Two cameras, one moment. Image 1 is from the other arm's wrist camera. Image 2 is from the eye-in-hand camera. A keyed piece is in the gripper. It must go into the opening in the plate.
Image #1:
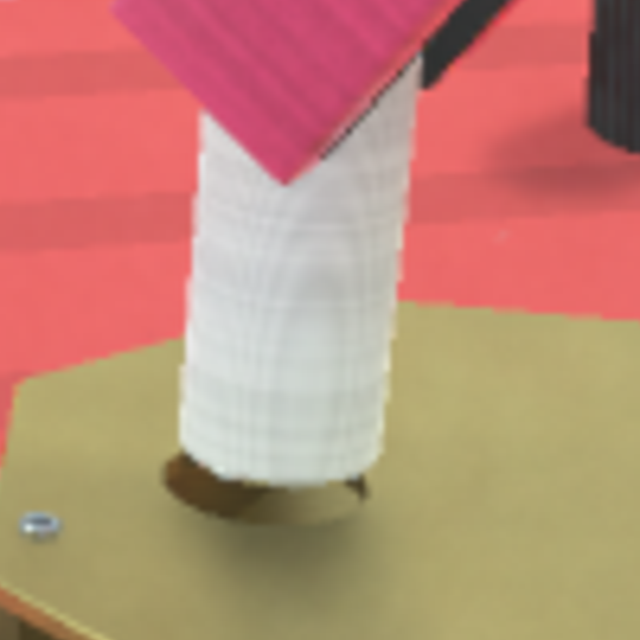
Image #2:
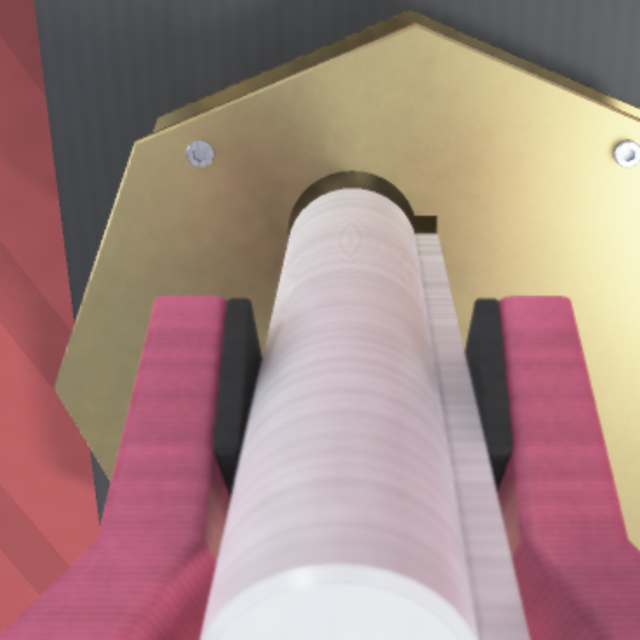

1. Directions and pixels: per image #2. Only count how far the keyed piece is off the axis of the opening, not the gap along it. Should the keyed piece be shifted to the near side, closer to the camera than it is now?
Yes

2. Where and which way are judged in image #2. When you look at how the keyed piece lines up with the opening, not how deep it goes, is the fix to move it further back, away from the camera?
No
